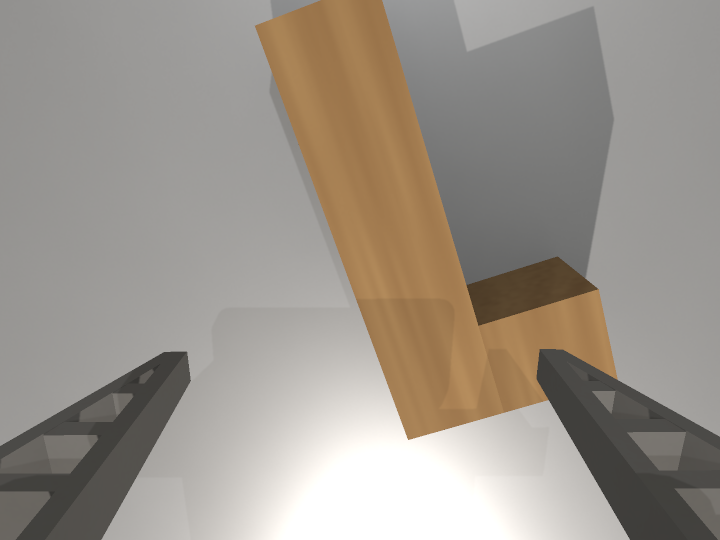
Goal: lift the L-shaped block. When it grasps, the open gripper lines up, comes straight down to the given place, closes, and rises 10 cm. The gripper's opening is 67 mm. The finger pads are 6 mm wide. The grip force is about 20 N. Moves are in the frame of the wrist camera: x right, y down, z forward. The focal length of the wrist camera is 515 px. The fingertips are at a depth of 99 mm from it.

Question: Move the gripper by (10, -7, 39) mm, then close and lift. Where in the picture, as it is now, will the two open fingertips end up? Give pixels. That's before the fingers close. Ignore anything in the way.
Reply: (276, 312) and (525, 310)

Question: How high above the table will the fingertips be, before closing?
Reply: 18 mm

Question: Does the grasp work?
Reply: No.
